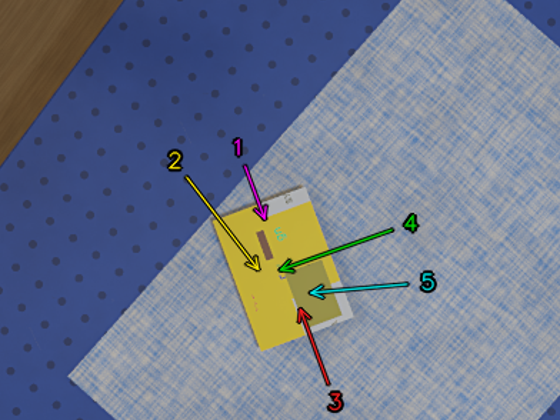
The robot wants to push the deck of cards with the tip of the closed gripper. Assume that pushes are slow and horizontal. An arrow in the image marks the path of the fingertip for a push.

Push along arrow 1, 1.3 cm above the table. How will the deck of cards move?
It slides along with almost no turn.
